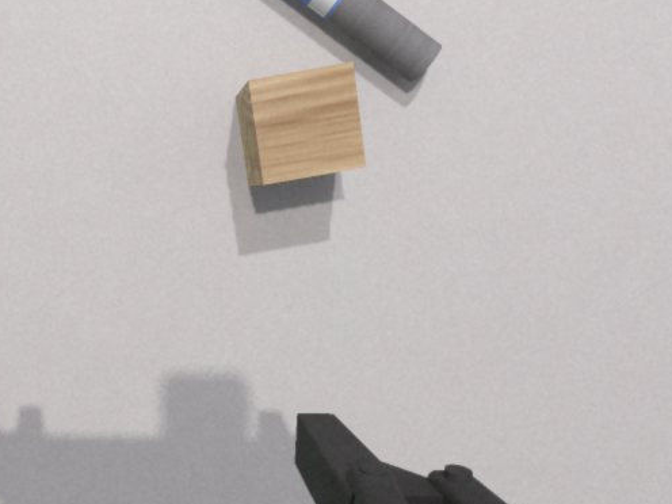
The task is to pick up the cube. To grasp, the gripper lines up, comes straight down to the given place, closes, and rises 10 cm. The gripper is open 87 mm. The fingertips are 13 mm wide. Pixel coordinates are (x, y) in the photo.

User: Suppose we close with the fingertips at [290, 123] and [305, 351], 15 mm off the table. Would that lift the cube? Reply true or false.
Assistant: false
